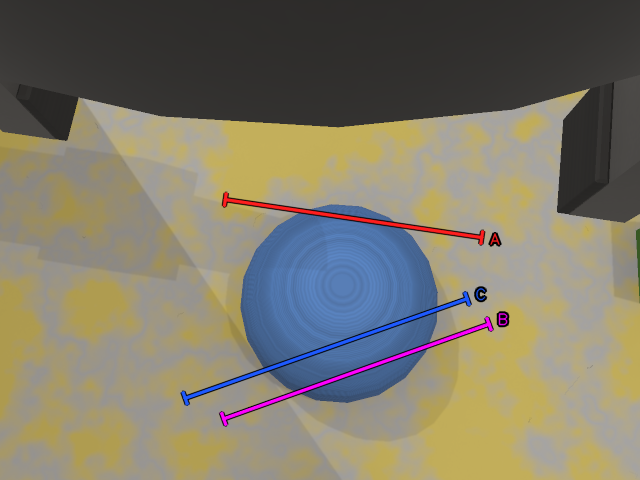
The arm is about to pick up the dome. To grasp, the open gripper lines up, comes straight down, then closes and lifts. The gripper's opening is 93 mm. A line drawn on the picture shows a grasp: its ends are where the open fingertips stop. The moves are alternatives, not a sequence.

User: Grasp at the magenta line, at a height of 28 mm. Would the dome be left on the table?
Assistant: Yes.

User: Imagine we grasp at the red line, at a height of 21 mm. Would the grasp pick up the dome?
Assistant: No.
